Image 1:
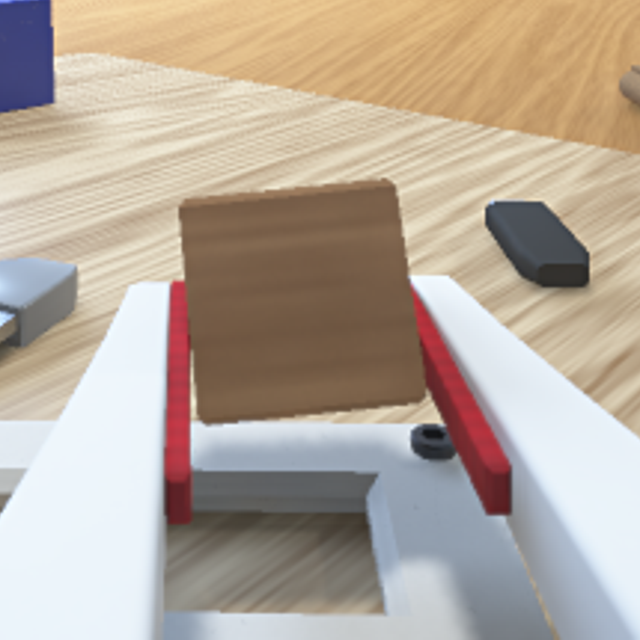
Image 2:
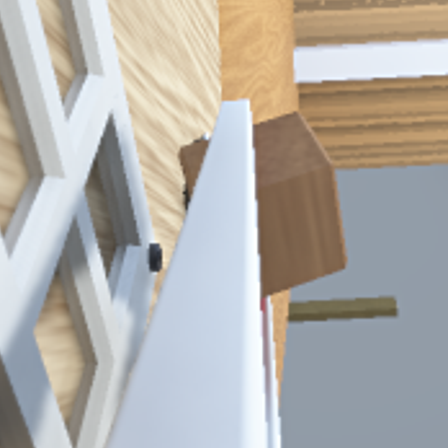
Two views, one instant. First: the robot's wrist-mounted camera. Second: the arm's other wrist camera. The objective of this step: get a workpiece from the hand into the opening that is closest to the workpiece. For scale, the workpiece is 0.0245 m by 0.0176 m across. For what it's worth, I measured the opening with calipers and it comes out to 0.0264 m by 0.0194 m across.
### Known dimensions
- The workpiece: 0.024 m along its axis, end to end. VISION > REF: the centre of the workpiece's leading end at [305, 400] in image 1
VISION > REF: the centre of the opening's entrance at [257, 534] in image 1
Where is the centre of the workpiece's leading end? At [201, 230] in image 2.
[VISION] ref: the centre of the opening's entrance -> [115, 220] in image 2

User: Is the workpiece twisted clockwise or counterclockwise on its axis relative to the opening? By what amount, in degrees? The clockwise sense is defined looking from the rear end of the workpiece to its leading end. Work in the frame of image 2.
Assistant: 3.5° counterclockwise
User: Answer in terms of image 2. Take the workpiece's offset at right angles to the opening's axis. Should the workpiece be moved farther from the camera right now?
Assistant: No
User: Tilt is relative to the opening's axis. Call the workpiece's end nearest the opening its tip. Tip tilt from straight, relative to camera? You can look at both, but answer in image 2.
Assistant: 11.5° toward the camera.
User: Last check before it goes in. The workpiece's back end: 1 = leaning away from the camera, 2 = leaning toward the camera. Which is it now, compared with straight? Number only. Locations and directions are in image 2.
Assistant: 1
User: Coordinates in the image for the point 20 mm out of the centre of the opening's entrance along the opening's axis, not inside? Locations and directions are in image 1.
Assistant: [253, 360]
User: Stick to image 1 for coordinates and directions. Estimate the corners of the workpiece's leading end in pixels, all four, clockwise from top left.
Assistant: [206, 397], [392, 377], [419, 404], [206, 426]
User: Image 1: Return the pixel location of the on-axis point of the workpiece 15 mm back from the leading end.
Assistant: [289, 262]
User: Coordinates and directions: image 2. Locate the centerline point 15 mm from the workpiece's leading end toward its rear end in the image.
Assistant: [281, 203]
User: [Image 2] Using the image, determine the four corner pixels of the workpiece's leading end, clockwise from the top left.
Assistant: [177, 155], [199, 208], [225, 304], [204, 248]
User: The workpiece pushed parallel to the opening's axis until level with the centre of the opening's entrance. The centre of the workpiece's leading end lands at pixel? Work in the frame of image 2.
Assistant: [125, 234]
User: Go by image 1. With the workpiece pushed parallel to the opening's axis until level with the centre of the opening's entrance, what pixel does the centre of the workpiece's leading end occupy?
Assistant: [308, 513]
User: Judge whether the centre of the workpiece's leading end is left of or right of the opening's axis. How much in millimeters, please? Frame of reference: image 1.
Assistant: 5.8 mm right
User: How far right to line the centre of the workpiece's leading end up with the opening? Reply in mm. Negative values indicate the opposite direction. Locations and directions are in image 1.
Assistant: -5.8
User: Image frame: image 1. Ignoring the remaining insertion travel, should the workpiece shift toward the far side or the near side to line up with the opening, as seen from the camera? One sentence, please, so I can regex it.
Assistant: It should shift toward the near side.
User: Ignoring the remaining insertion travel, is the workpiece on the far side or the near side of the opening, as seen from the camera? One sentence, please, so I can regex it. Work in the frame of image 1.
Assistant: It is on the far side.
